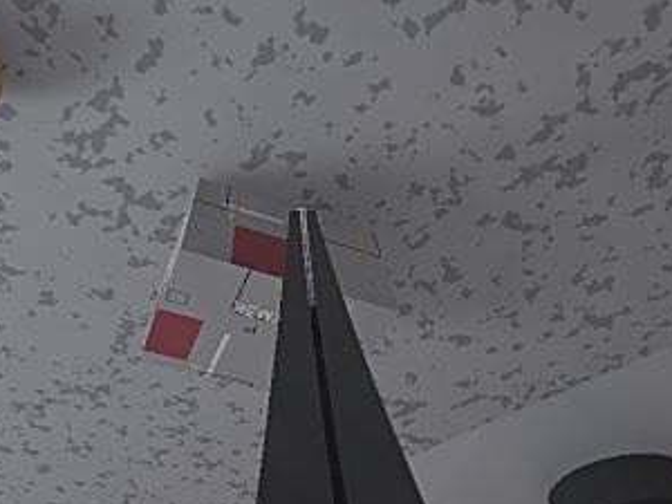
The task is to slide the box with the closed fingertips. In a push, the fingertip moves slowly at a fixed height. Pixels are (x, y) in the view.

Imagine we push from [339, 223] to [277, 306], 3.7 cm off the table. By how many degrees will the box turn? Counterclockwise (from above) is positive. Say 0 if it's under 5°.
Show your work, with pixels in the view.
In the view, it goes mostly down.
The center of mass is at [265, 292]. Projected to the push's height, it's at [264, 323].
The push's line passes through the center of mass.
Pushing down, through the center of mass, slides it with almost no turn.
Answer: 0
